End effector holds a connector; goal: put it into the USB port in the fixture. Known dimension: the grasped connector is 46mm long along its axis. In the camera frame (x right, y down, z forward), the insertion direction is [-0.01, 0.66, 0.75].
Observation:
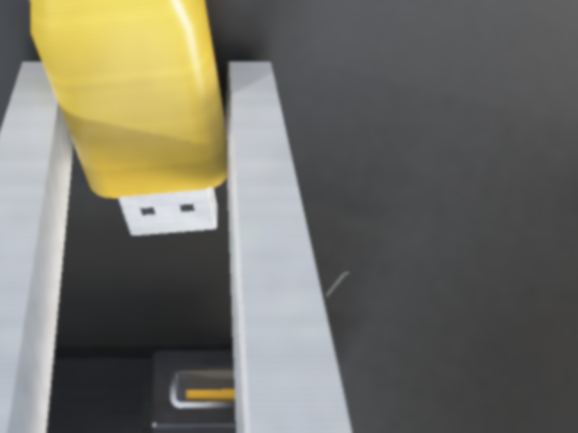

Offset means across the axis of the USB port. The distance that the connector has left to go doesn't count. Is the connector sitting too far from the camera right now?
Yes
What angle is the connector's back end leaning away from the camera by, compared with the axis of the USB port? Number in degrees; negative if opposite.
-1.2
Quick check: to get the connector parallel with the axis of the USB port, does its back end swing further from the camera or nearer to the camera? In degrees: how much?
Further, 1.2°
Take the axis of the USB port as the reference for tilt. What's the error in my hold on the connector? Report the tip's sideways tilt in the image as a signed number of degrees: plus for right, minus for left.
8.0°
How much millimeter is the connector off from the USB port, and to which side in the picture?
7 mm to the left
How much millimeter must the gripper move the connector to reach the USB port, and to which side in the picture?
7 mm to the right
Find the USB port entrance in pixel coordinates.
[216, 386]
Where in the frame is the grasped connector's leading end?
[174, 219]
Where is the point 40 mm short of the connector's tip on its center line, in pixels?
[116, 7]
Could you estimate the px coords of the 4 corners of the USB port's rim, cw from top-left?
[176, 370], [256, 370], [258, 402], [176, 402]
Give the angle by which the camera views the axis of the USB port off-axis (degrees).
24.5°
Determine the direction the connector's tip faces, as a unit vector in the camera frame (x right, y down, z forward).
[0.13, 0.64, 0.75]
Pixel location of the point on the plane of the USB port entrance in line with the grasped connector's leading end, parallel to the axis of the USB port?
[176, 323]
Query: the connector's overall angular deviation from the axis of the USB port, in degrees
8.1°
